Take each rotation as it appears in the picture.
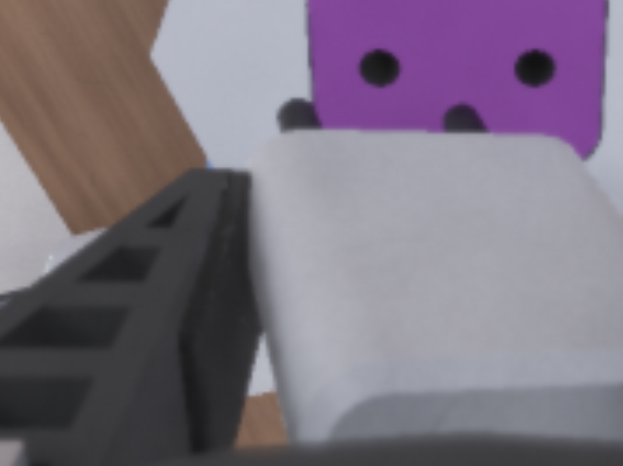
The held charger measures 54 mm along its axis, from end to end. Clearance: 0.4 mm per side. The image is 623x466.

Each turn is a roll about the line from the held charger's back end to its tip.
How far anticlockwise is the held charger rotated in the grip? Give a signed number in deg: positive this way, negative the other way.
-10.3
